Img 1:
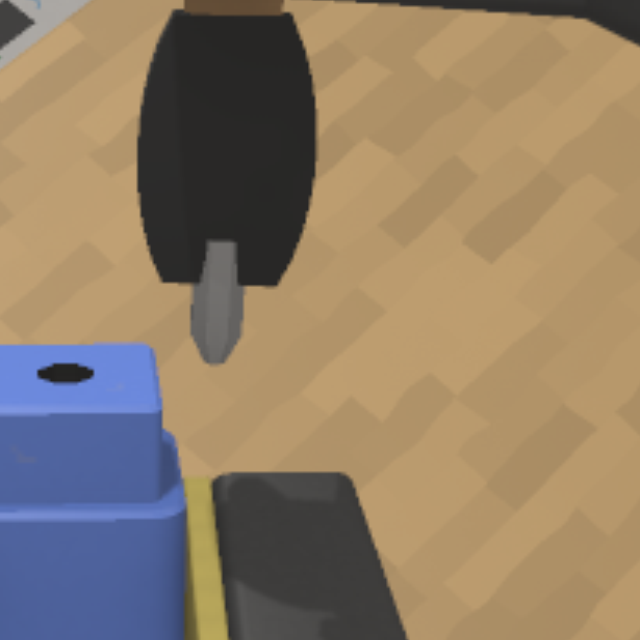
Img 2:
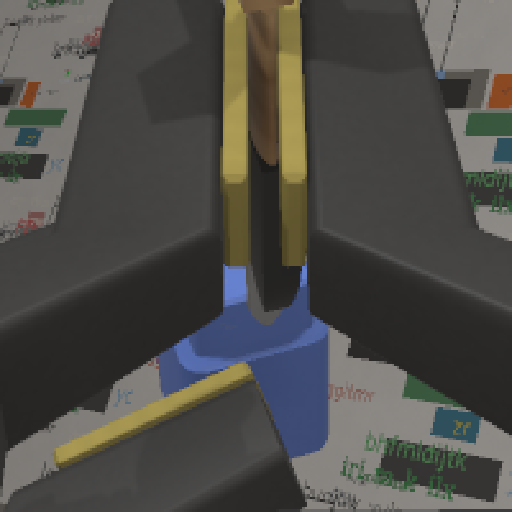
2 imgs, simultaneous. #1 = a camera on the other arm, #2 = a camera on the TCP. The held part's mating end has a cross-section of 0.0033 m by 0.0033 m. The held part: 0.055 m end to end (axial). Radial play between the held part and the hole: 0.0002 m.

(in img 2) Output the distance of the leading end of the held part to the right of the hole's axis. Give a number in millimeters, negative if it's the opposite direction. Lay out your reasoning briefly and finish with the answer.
Tip at x=266, y=318, hole at x=235, y=249
Gap along the axis ≈ 0.8 mm
Pushed straight in, it lands at x=266, y=324
Its miss has a component of 28.1 px to the right
Scale that way ≈ 10.66 px/mm
Offset = 28.1 / 10.66 = 2.6 mm
=> 2.6
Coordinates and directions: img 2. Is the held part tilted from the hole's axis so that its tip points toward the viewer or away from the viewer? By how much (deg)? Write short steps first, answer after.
Tip at x=266, y=318
30 mm back along its center line: x=262, y=72
If it were straight, that would be at x=259, y=64
The difference has a component of 8.2 px toward the viewer
At about 8.19 px/mm, that's 8.2 / 8.19 = 1.0 mm
Its rear end leans asin(1.0 / 30) = 2° that way, so its tip points away from the viewer
=> Away, 2°
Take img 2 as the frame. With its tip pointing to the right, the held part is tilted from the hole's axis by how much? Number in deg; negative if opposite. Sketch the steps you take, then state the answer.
Tip at x=266, y=318
30 mm back along its center line: x=262, y=72
If it were straight, that would be at x=259, y=64
The difference has a component of 3.2 px to the right
At about 12.54 px/mm, that's 3.2 / 12.54 = 0.3 mm
Its rear end leans asin(0.3 / 30) = 1° that way, so its tip points to the left
=> -1
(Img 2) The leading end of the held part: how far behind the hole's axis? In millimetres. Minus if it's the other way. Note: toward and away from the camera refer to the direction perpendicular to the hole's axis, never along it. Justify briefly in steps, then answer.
Img 2: tip at x=266, y=318, hole at x=235, y=249
Img 1: tip at x=214, y=360, hole at x=65, y=373
Let g be the gap along the axis, d the offset away from img 2's camera, and s the offset to the right in img 2
s ≈ 2.6 mm
In img 2 it looks -6.2 mm out along the axis: 0.68 g + 0.73 d - 0.01 s = -6.2
In img 1 it looks 9.6 mm across the axis (right is positive): -0.96 d + 0.28 s = 9.6
Solving: g = 0.8 mm, d = -9.2 mm
=> -9.2
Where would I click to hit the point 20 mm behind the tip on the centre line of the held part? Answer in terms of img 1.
x=230, y=55
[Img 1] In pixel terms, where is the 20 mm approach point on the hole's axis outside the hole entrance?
x=62, y=69
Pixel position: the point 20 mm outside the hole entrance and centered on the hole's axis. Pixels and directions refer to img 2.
x=229, y=91
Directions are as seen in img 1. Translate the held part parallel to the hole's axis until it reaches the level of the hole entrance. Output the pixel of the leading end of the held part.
x=214, y=372
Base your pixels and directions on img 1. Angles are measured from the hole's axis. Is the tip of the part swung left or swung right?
It's swung left.
